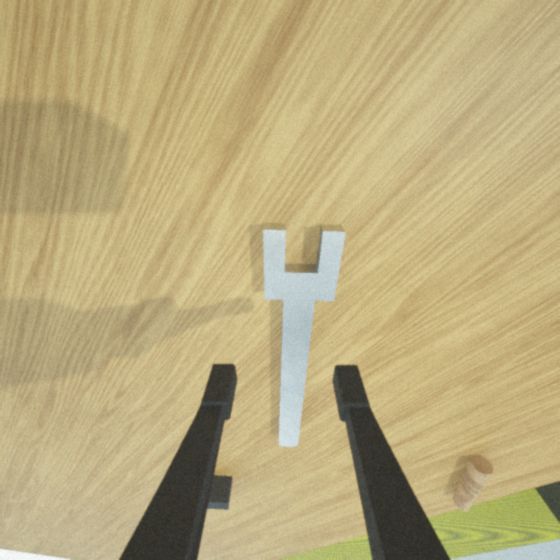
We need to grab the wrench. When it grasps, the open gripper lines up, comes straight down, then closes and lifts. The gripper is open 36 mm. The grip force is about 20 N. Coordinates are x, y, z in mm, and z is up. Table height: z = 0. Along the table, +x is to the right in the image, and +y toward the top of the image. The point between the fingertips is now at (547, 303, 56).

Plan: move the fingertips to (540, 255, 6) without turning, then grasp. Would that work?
No

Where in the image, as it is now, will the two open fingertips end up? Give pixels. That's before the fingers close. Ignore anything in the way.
(245, 352) and (299, 353)

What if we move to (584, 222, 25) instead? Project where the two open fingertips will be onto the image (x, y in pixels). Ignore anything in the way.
(311, 411) and (365, 411)

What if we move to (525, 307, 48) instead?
(184, 347) and (275, 347)

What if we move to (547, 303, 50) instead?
(239, 358) and (330, 358)

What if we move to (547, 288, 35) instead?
(247, 354) and (322, 355)

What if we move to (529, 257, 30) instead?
(221, 383) and (284, 384)

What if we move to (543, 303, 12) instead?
(243, 301) and (311, 302)

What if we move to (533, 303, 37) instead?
(213, 334) and (294, 335)

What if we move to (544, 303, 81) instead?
(212, 444) and (338, 446)
